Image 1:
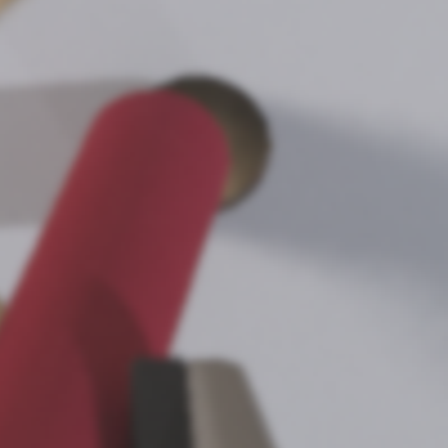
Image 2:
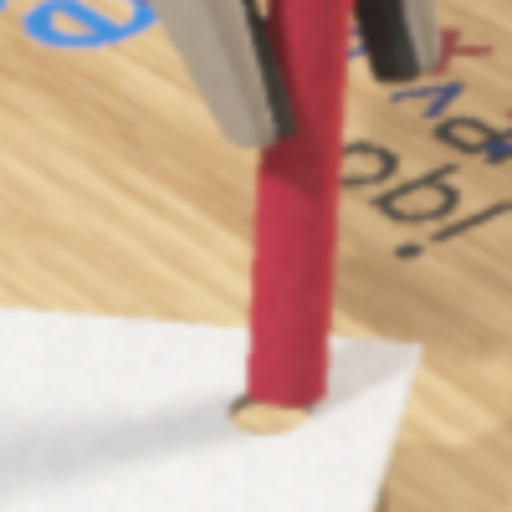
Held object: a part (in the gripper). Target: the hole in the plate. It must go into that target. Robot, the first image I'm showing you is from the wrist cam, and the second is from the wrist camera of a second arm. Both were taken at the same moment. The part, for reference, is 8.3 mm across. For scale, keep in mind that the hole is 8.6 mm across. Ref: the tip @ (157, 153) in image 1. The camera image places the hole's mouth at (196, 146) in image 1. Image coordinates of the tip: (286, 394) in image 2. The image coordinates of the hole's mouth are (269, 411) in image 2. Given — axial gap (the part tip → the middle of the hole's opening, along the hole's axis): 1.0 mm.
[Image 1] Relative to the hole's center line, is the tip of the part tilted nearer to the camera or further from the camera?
nearer
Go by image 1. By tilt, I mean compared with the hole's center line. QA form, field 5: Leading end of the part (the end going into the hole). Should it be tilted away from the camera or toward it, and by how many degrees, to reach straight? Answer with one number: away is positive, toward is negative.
5°
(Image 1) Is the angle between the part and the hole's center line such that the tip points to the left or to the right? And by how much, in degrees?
right, 12°
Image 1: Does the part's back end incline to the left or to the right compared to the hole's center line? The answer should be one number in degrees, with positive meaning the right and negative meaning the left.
-12
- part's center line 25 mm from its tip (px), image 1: (68, 380)
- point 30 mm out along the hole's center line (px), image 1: (226, 367)
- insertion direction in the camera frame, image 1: [0.04, -0.22, 0.98]
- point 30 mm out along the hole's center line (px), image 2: (255, 153)
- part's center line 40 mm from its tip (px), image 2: (308, 12)
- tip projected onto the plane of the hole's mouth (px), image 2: (286, 402)
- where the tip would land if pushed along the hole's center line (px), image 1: (157, 147)
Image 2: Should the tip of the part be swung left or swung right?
It should be swung right.
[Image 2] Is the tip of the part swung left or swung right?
It's swung left.
